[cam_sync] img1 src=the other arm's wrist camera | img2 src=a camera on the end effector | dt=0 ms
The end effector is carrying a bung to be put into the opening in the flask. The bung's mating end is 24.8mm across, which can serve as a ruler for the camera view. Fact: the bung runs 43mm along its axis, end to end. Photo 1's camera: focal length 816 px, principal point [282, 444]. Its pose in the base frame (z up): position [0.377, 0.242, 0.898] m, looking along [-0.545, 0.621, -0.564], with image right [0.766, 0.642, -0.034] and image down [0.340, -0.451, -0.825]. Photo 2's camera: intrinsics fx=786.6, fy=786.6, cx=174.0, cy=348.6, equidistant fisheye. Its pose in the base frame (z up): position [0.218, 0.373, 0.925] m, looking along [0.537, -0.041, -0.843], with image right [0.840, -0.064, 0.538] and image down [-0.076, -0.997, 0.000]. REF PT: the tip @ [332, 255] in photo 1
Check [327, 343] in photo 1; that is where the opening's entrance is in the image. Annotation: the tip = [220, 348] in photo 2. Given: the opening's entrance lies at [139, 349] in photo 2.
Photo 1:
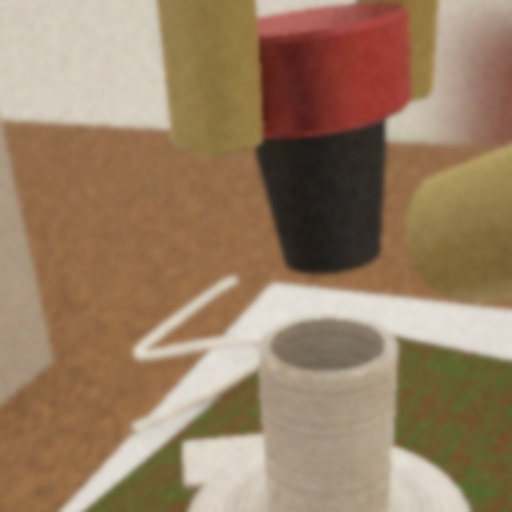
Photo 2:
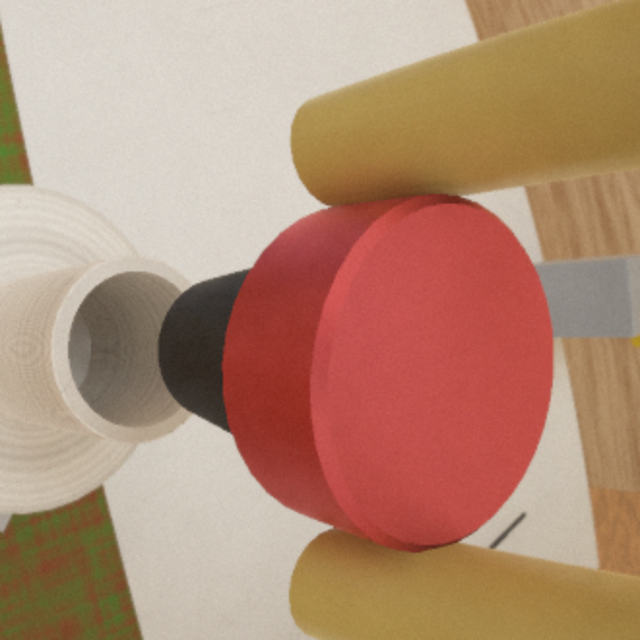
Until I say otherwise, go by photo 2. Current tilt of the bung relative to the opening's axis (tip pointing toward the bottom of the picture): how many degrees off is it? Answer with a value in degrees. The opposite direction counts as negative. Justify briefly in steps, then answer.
Tip at [220, 348]
30 mm back along its center line: [366, 365]
If it were straight, that would be at [381, 348]
The difference has a component of 17.0 px toward the bottom of the picture
At about 9.23 px/mm, that's 17.0 / 9.23 = 1.8 mm
Its rear end leans asin(1.8 / 30) = 3° that way, so its tip points toward the top of the picture
=> -3
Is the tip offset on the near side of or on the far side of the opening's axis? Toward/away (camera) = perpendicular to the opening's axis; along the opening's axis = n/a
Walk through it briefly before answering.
Photo 2: tip at [220, 348], opening at [139, 349]
Photo 1: tip at [332, 255], opening at [327, 343]
Let g be the gap along the axis, d the offset away from photo 2's camera, and s the offset downward in photo 2
s ≈ -0.1 mm
In photo 2 it looks 11.3 mm out along the axis: 0.5 g + 0.87 d = 11.3
In photo 1 it looks 17.7 mm out along the axis: 0.89 g - 0.31 d - 0.34 s = 17.7
Solving: g = 20.3 mm, d = 1.3 mm
=> Far side
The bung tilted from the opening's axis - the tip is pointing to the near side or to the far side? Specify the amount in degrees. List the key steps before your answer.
If it were straight, the bung would be seen about 36° from end-on
It's seen about 32° from end-on
Its rear end leans 36 - 32 = 4° to the near side, so its tip points to the far side
=> 4° to the far side
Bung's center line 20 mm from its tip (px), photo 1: [321, 155]
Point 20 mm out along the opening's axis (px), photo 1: [326, 255]
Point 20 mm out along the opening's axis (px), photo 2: [211, 349]
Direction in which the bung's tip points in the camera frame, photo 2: [-0.47, -0.06, 0.88]
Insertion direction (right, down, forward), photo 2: [-0.54, 0.00, 0.84]
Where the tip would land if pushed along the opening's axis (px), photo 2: [146, 348]
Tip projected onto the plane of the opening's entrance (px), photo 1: [332, 344]
